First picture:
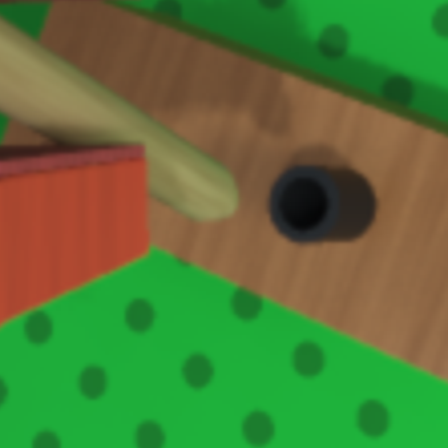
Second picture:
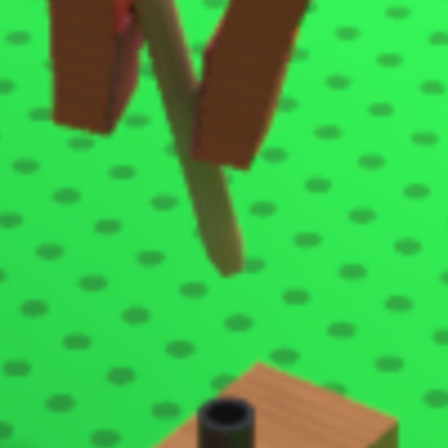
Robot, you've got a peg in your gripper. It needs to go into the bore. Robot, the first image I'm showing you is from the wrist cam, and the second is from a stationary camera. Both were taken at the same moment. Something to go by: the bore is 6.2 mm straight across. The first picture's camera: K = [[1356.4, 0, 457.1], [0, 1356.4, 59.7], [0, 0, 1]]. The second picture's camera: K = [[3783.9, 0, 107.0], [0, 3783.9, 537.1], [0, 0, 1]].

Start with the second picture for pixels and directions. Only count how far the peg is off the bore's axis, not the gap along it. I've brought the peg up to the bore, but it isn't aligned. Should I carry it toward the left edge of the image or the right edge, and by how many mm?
The left edge, 0.7 mm
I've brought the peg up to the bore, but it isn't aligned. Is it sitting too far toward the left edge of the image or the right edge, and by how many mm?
The right edge, 0.7 mm
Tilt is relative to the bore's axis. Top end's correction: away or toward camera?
toward
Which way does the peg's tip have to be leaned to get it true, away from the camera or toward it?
Away
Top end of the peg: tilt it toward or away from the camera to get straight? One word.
toward
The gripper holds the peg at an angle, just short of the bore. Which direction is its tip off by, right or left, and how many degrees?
Right, 14.1 degrees
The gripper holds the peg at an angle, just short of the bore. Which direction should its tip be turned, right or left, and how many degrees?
Left, 14.1 degrees
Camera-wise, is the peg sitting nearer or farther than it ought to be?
farther
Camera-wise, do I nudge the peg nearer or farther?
nearer
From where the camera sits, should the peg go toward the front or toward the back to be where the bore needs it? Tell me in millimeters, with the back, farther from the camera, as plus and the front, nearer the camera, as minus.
-2.6 mm
